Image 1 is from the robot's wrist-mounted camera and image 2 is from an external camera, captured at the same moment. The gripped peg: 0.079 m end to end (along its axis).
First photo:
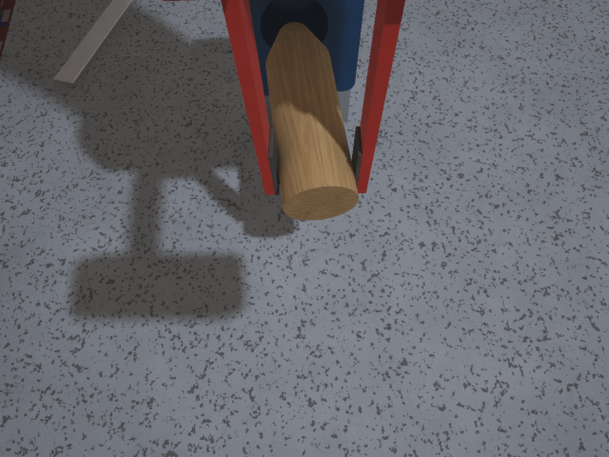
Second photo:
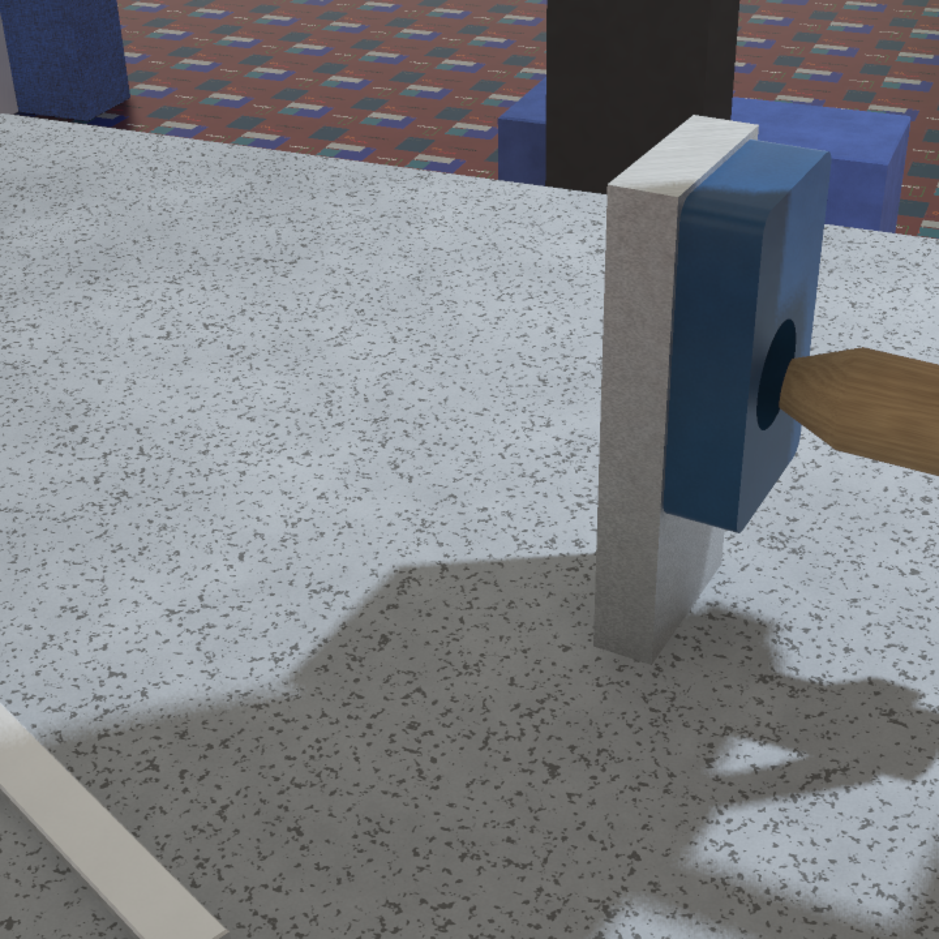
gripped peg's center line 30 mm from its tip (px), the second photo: (908, 413)
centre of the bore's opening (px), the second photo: (776, 374)
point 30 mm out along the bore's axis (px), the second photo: (896, 402)
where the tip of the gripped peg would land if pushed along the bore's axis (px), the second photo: (775, 381)
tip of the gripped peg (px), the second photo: (786, 383)
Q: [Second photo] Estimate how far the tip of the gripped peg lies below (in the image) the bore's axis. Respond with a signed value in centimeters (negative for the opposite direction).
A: 0.15
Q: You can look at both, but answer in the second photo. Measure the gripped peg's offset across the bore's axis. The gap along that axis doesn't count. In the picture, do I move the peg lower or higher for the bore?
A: Move it higher in the picture.
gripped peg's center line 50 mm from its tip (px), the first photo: (309, 134)
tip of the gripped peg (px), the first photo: (293, 35)
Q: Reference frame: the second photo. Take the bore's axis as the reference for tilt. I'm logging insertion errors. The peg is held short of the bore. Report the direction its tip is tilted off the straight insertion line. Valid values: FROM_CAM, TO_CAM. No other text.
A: TO_CAM
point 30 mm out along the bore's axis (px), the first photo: (297, 80)
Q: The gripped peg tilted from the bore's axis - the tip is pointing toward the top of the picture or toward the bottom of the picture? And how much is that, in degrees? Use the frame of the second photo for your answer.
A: up, 1 deg
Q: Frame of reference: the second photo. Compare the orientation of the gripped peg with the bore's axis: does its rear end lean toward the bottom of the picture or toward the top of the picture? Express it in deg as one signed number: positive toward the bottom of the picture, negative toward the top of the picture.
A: 1
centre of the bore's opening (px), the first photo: (294, 27)
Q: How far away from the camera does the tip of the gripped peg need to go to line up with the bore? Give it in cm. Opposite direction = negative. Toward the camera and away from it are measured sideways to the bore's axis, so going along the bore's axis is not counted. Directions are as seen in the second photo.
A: -0.03
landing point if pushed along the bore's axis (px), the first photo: (293, 30)
